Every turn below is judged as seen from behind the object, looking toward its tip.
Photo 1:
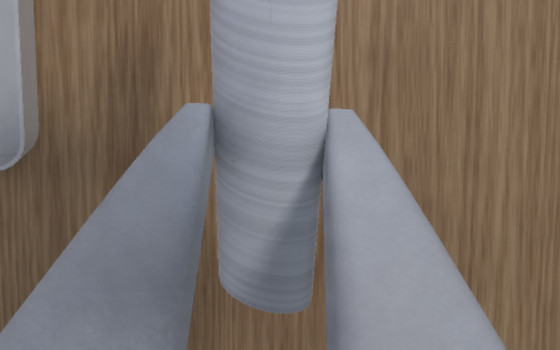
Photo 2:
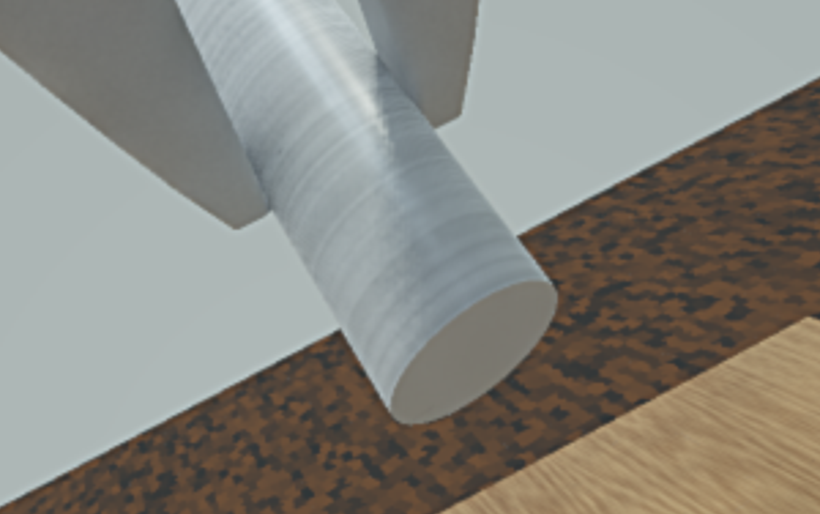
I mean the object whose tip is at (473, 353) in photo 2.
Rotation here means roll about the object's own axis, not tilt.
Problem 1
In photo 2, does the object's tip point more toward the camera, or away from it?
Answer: toward

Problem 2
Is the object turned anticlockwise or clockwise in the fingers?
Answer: clockwise

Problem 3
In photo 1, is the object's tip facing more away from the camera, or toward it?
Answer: away
